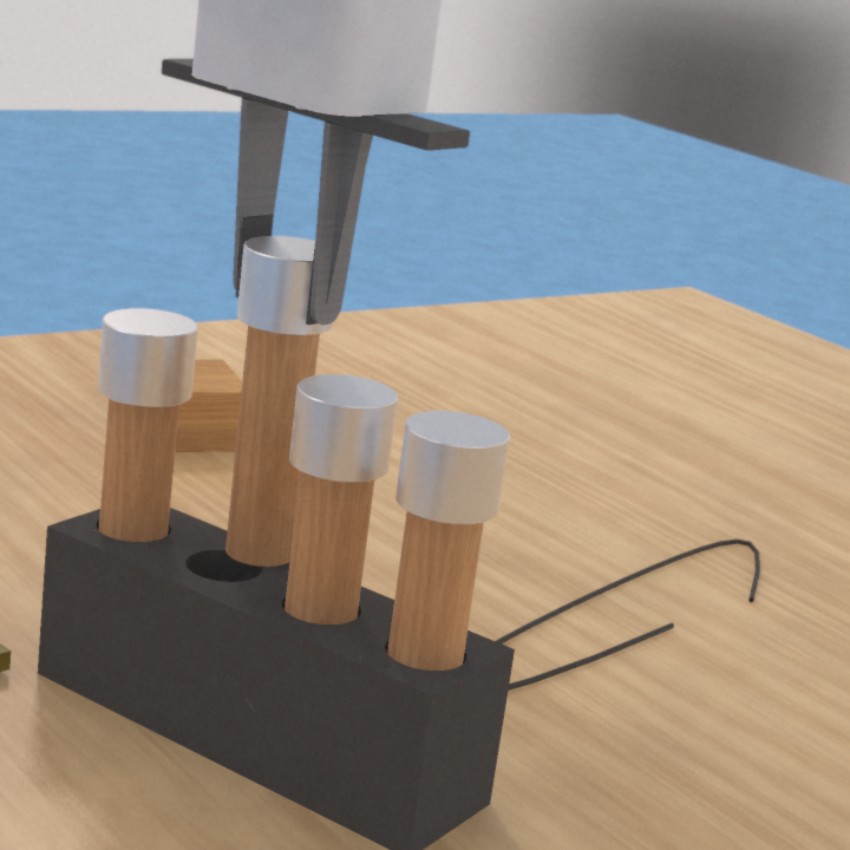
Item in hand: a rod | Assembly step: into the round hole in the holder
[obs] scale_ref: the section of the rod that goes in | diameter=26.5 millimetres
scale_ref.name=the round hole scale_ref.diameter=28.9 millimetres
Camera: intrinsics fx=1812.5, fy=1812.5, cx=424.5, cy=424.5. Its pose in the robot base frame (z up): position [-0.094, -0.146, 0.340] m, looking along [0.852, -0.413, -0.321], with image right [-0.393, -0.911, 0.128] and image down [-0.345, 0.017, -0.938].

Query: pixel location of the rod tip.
[260, 552]

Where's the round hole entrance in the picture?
[224, 565]

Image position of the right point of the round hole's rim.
[262, 569]

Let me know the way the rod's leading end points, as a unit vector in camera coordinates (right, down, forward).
[-0.13, 0.94, 0.32]

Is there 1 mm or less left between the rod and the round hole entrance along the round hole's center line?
yes

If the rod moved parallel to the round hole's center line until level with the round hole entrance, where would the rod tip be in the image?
[260, 553]

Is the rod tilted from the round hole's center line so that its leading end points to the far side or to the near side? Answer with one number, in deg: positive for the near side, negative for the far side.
0.0

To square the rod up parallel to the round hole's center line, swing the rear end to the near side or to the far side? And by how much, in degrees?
0.0 deg

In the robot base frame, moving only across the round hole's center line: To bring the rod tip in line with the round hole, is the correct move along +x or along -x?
-x

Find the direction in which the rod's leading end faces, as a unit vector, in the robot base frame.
[0.00, 0.00, -1.00]

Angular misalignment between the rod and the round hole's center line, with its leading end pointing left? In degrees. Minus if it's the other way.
0.0

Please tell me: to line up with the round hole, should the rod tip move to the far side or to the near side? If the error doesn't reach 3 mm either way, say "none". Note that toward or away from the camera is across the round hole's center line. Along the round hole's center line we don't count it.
near side

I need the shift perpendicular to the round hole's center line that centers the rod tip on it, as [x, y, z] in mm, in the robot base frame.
[-9.2, 17.1, 0.0]
